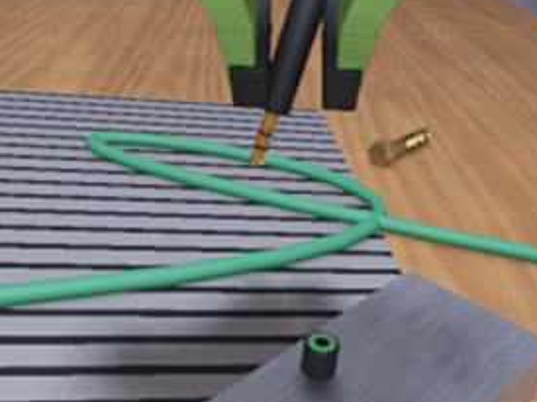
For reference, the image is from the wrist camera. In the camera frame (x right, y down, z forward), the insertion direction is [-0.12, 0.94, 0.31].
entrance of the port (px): (322, 342)
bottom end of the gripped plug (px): (255, 163)
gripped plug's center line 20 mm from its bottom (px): (281, 85)
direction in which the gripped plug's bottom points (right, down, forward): [-0.31, 0.90, 0.29]
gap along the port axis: 41.3 mm
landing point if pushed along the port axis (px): (241, 312)
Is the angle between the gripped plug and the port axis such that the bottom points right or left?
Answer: left
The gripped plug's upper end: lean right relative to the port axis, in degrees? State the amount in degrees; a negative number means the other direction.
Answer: 12
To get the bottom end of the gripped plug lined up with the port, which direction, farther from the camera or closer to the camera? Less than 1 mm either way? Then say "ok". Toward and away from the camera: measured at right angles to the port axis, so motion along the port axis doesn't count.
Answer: closer
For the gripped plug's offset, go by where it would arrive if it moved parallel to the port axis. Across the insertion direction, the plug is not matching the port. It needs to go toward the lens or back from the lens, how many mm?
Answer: Toward the lens, 7.9 mm.
